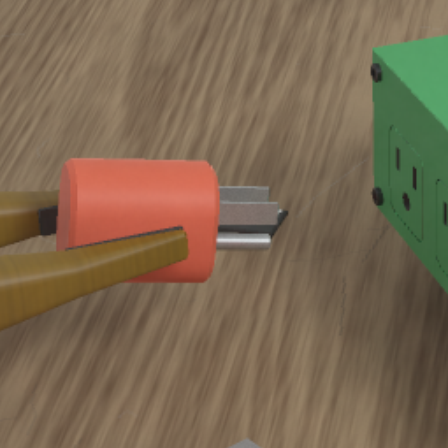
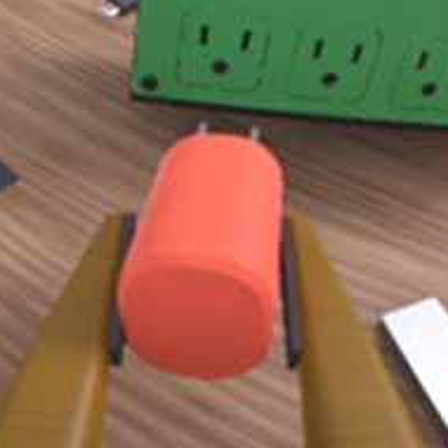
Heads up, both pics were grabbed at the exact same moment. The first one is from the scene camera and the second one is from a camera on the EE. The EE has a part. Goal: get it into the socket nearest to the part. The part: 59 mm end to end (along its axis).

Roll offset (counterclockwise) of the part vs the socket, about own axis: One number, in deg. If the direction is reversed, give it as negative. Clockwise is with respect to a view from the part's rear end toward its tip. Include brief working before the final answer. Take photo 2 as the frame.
Across its tip, its midline runs from (200, 150) to (256, 155)
Matched to the socket, that would run from (200, 147) to (255, 158)
So it's rolled about 7° counterclockwise
Answer: 7

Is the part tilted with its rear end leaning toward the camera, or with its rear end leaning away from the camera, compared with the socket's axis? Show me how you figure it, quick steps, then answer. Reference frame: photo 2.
Tip at (228, 152)
50 mm back along its center line: (200, 294)
If it were straight, that would be at (231, 323)
The difference has a component of 24.2 px toward the camera
At about 2.72 px/mm, that's 24.2 / 2.72 = 8.9 mm
Its rear end leans asin(8.9 / 50) = 10° that way, so its tip points away from the camera
Answer: Toward

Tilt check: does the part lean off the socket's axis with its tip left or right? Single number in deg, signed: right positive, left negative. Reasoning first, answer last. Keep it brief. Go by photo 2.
Tip at (228, 152)
50 mm back along its center line: (200, 294)
If it were straight, that would be at (231, 323)
The difference has a component of 29.7 px left
At about 5.36 px/mm, that's 29.7 / 5.36 = 5.5 mm
Its rear end leans asin(5.5 / 50) = 6° that way, so its tip points right
Answer: 6

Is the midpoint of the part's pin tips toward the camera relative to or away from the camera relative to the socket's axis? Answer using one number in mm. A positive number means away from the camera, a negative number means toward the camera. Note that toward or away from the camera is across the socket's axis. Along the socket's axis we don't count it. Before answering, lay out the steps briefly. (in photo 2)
Photo 2: tip at (228, 152), socket at (222, 51)
Photo 1: tip at (271, 222), socket at (406, 183)
Let g be the gap along the axis, d the offset away from photo 2's camera, and s the offset to the right in photo 2
s ≈ 1.1 mm
In photo 2 it looks 25.6 mm out along the axis: 0.55 g + 0.84 d = 25.6
In photo 1 it looks 39.7 mm out along the axis: 0.94 g + 0.12 d - 0.31 s = 39.7
Solving: g = 42.2 mm, d = 2.8 mm
Answer: 2.8
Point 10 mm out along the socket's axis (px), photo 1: (374, 190)
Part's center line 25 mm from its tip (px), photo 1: (184, 221)
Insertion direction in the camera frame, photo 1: [0.91, -0.17, 0.37]
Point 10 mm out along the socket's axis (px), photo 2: (222, 70)
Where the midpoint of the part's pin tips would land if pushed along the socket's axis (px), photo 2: (226, 60)
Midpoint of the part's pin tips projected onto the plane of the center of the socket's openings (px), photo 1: (408, 195)
